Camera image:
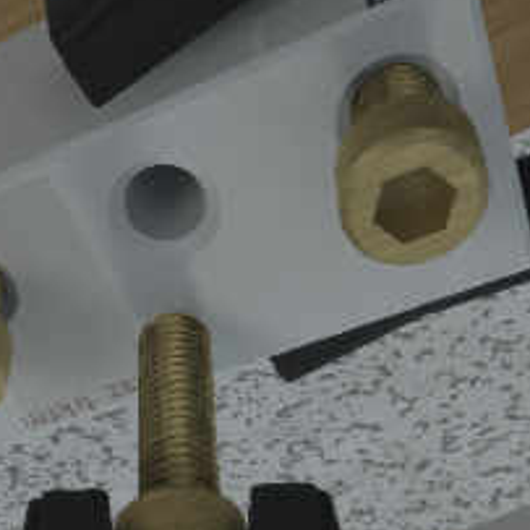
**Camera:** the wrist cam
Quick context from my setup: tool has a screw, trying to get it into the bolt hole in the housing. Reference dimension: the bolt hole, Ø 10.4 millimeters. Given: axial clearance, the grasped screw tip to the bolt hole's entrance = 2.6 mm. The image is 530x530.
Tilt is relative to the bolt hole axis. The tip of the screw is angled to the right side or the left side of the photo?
It is angled to the left side.
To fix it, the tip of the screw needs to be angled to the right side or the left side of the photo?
It needs to be angled to the right side.
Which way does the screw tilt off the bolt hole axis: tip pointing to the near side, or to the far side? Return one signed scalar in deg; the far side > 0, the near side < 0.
-1
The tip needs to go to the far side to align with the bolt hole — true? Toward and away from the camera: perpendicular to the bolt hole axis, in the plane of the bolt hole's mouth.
no
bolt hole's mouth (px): [164, 211]
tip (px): [174, 340]
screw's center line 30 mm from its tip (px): [179, 504]
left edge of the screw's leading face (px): [139, 339]
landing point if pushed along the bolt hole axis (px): [175, 328]
